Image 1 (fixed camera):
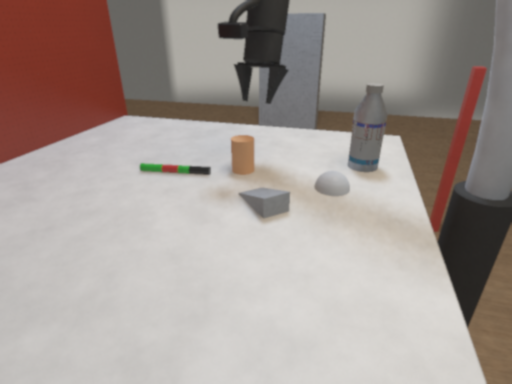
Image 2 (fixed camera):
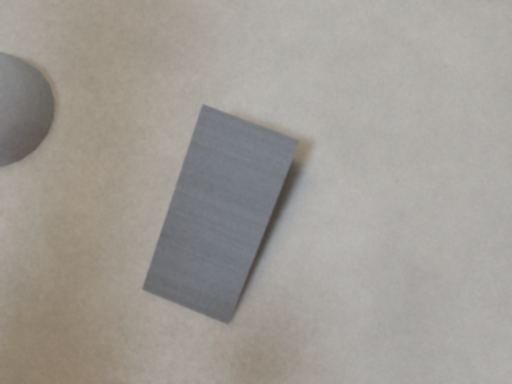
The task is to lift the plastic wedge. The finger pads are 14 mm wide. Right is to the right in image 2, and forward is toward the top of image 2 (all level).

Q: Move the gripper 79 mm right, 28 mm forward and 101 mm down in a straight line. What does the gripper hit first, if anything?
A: The plastic cylinder
